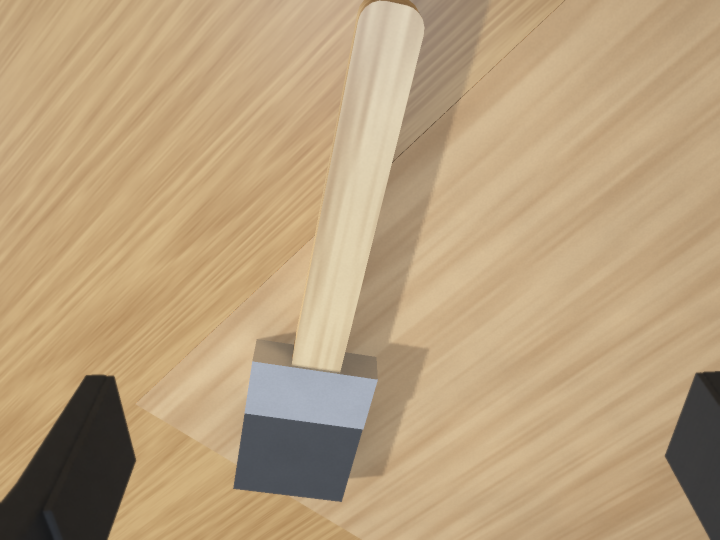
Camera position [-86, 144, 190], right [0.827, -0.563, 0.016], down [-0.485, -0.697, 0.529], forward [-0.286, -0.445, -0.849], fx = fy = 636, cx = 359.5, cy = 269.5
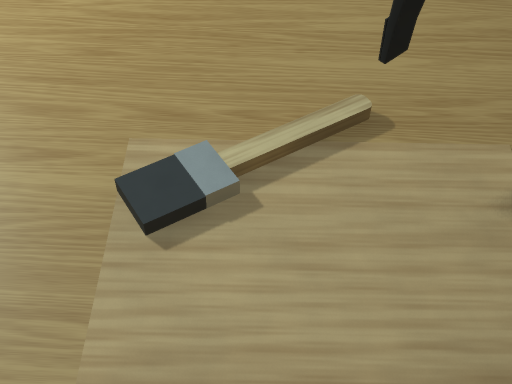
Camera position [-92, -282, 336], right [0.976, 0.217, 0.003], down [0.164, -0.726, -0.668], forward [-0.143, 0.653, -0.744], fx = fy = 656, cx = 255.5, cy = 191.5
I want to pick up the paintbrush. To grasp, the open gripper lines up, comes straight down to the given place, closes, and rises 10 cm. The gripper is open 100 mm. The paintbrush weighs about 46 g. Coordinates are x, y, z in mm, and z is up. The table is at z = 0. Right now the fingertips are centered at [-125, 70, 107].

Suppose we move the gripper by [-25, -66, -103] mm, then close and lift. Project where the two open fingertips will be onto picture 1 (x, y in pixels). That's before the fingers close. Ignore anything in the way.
[289, 352] and [555, 350]

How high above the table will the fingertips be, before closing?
4 mm

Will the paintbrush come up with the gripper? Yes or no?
No

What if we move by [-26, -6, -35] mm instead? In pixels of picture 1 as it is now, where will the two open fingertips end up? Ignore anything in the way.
[108, 373] and [521, 370]

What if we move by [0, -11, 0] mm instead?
[171, 454] and [700, 450]
